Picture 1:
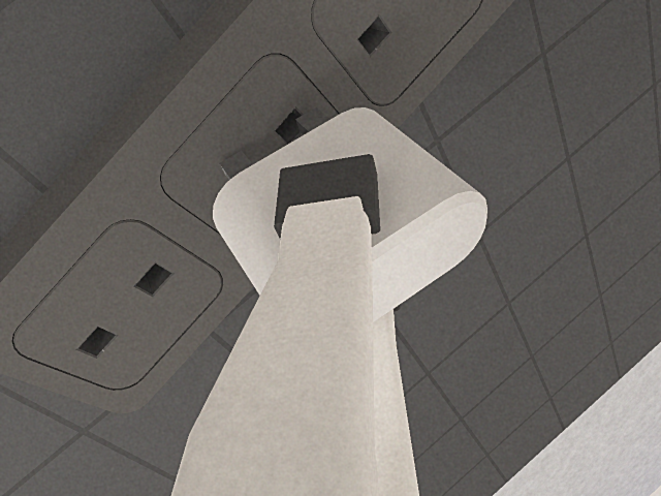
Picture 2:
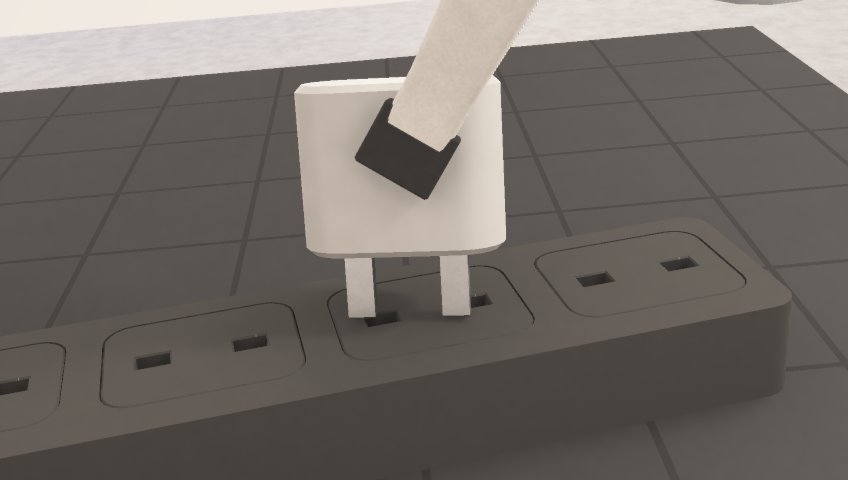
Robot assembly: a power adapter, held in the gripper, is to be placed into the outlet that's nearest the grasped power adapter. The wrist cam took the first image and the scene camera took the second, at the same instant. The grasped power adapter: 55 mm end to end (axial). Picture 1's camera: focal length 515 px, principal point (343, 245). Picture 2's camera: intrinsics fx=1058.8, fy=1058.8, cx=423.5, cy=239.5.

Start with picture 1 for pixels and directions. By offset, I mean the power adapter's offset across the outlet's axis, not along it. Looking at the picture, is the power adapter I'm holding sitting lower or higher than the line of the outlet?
higher
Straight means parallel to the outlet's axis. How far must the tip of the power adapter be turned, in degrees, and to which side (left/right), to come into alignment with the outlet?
5 degrees, right
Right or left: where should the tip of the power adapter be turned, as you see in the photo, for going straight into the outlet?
right
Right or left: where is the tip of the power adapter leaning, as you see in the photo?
left
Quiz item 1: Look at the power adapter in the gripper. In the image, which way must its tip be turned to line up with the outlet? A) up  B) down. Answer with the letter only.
B
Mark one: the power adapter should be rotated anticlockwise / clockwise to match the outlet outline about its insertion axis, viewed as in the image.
anticlockwise
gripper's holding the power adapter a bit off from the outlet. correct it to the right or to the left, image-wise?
to the left
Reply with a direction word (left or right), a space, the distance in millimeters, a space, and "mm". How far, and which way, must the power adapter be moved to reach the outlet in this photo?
left 2.1 mm
